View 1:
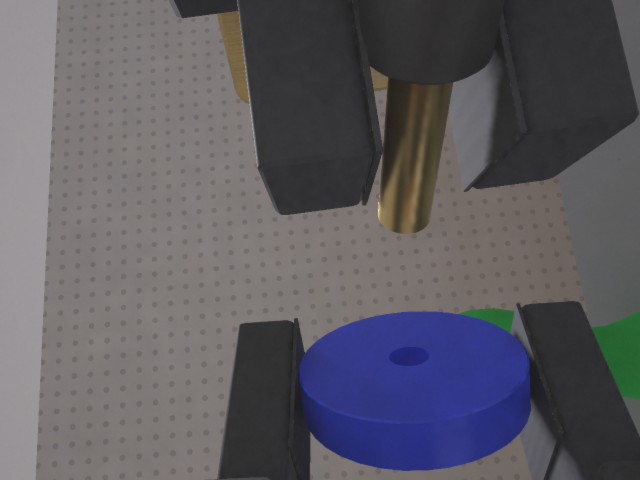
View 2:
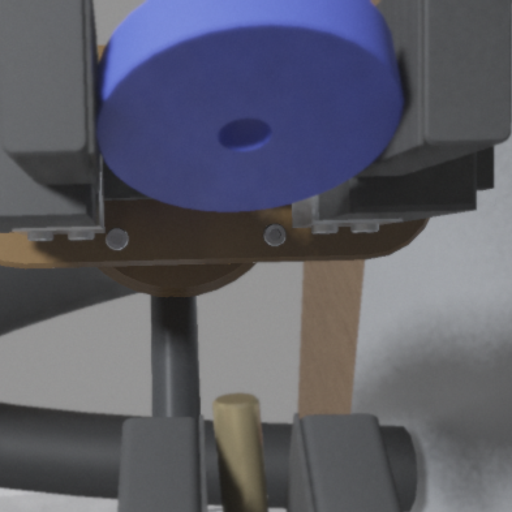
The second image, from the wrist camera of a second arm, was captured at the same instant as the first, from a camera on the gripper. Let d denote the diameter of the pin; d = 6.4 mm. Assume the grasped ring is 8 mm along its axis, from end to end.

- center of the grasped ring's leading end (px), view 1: (409, 356)
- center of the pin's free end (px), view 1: (403, 217)
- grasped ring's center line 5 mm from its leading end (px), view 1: (411, 382)
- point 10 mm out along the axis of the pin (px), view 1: (397, 269)
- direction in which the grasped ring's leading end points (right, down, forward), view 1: [-0.13, -0.96, -0.26]
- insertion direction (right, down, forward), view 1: [-0.03, -0.68, -0.74]
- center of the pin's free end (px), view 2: (235, 398)
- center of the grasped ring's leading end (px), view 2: (244, 135)
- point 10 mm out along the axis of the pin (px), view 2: (228, 326)
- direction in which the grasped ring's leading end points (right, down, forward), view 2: [-0.01, 0.92, -0.40]
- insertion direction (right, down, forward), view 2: [0.11, 0.98, 0.15]
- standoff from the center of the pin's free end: 35 mm
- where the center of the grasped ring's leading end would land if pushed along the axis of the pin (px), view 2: (266, 397)
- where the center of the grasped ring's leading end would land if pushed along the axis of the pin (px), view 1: (434, 210)
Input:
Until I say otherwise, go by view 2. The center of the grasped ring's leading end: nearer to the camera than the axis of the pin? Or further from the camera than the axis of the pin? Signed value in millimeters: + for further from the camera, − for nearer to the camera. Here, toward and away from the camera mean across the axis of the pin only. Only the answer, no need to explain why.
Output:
-1
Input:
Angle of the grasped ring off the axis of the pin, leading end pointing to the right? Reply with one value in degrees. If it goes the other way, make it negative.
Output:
-1
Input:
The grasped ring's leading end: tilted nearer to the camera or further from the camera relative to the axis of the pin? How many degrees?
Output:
33° nearer
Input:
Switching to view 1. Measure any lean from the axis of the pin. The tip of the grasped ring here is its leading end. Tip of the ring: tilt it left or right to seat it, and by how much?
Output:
Right by 13°
